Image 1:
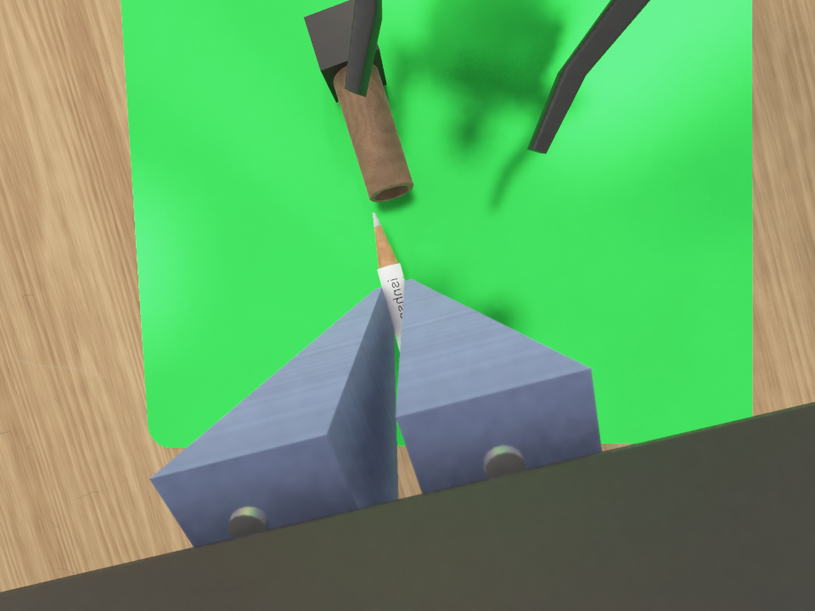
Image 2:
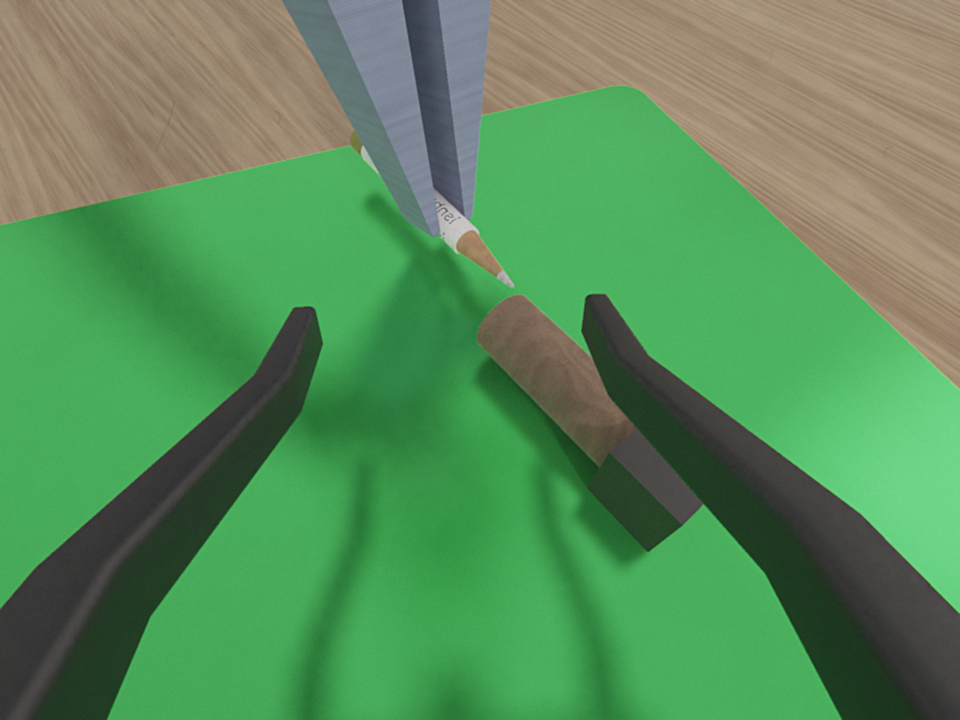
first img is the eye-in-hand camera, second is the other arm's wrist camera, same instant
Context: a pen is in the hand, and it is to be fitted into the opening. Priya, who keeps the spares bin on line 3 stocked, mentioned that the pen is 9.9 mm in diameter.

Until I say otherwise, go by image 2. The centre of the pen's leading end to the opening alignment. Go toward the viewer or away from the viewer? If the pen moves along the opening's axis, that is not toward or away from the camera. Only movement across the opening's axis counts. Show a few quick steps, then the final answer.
Image 2: leading end at (512, 286), opening at (501, 320)
Image 1: leading end at (374, 212), opening at (391, 193)
Let g be the gap along the axis, d the offset away from image 2's camera, and s the offset downward in image 2
s ≈ -9.4 mm
In image 2 it looks 4.5 mm out along the axis: 0.91 g - 0.42 d - 0.01 s = 4.5
In image 1 it looks 5.1 mm out along the axis: 0.96 g + 0.24 d + 0.14 s = 5.1
Solving: g = 6.0 mm, d = 2.6 mm
Answer: Toward
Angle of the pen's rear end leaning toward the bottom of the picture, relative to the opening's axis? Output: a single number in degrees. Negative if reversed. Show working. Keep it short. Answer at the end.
Leading end at (512, 286)
30 mm back along its center line: (453, 228)
If it were straight, that would be at (451, 230)
The difference has a component of 3.1 px toward the top of the picture
At about 3.14 px/mm, that's 3.1 / 3.14 = 1.0 mm
Its rear end leans asin(1.0 / 30) = 2° that way, so its leading end points toward the bottom of the picture
Answer: -2
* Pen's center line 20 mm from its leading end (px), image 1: (386, 259)
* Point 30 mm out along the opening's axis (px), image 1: (413, 262)
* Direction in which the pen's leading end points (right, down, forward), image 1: [-0.26, -0.96, -0.02]
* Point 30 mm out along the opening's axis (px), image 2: (439, 260)
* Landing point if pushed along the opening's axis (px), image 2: (526, 299)
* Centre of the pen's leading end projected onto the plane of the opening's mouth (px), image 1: (369, 198)
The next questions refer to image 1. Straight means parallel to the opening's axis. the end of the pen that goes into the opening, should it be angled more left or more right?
left
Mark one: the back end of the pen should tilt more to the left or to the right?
right
